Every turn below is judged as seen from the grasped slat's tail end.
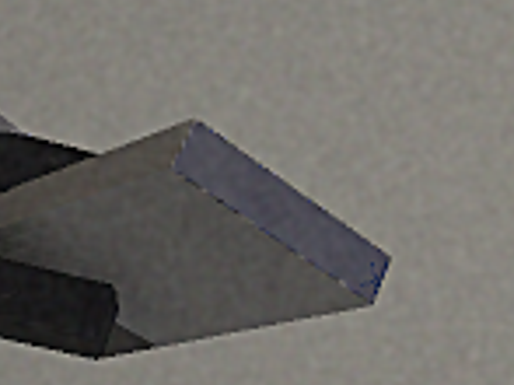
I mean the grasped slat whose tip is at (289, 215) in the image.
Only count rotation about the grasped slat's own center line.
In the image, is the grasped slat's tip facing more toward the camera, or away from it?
Toward
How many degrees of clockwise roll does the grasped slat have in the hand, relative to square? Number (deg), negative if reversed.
-9
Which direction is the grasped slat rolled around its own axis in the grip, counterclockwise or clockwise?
Counterclockwise
